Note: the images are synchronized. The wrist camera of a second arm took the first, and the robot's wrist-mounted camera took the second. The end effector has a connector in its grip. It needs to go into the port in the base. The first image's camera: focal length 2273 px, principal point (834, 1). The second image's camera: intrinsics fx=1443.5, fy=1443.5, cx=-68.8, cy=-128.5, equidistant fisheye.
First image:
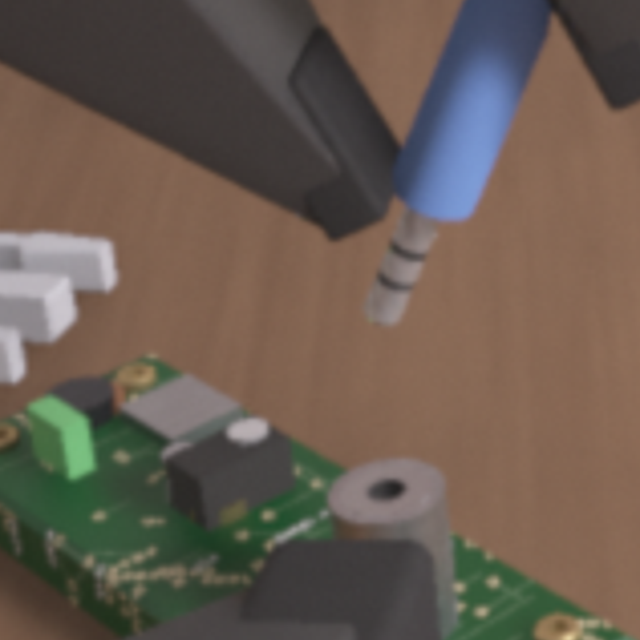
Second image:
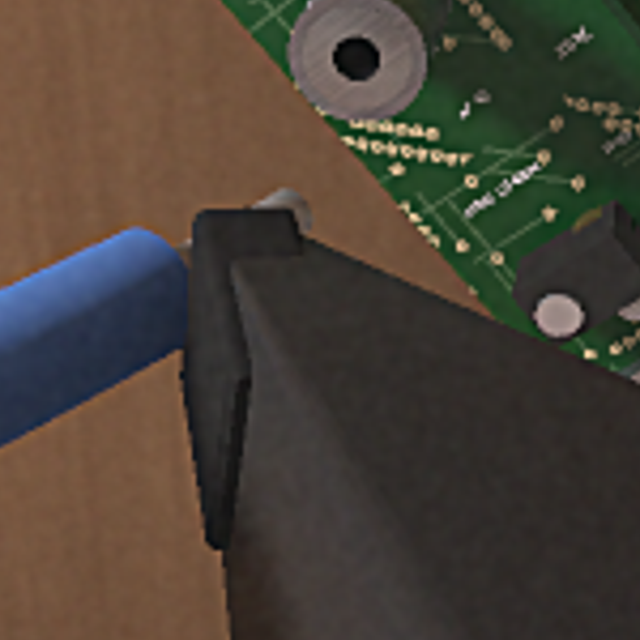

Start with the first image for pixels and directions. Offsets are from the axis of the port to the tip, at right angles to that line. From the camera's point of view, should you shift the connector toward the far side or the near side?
The near side
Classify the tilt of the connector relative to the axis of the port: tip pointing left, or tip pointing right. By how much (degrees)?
left, 25°
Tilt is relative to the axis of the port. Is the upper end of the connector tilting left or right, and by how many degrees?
Right, 25 degrees
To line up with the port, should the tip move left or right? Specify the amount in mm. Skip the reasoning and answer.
left, 1.1 mm
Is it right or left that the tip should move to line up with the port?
left
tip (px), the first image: (379, 317)
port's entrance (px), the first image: (386, 490)
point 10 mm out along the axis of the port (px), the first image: (376, 399)
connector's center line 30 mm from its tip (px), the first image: (493, 46)
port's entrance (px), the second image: (356, 58)
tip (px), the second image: (297, 210)
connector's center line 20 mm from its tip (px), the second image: (80, 327)
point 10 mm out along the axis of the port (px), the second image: (327, 116)
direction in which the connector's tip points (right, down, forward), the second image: [0.79, -0.20, 0.58]
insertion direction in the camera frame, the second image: [0.46, -0.29, 0.84]
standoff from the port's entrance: 16.3 mm
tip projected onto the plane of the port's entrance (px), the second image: (348, 106)
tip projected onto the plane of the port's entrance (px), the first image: (396, 466)
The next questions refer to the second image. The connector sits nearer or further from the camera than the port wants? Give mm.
Further, 4.0 mm.
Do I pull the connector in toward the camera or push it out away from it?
Pull it in toward the camera, 4.0 mm.
